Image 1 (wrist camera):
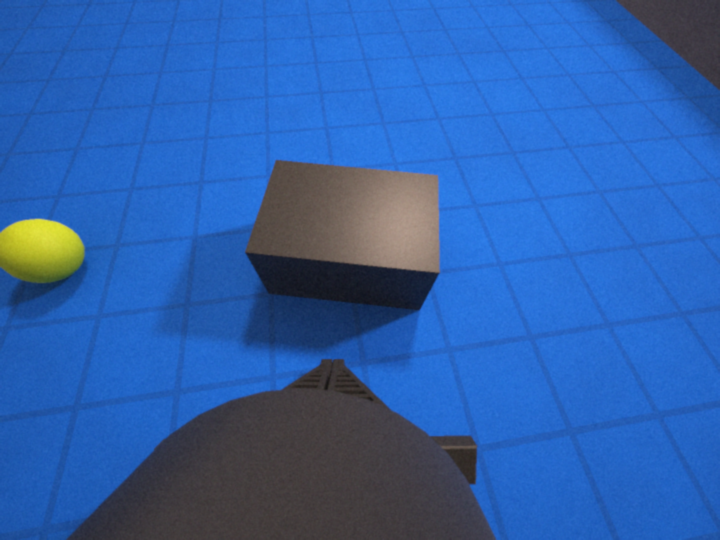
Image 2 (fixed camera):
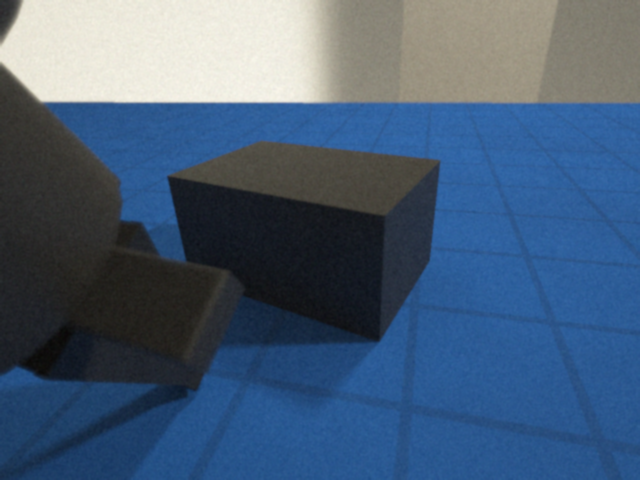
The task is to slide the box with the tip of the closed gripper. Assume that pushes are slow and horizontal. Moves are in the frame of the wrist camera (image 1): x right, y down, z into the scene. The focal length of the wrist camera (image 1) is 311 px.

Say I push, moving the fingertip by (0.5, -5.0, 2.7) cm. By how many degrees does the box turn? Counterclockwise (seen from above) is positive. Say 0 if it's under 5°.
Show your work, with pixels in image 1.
The push goes from (332, 371) to (345, 273).
In image 1, it goes mostly up.
The center of mass is at (349, 237). Projected to the push's height, it's at (350, 253).
The push's line passes through the center of mass.
Pushing up, through the center of mass, slides it with almost no turn.
Answer: 0
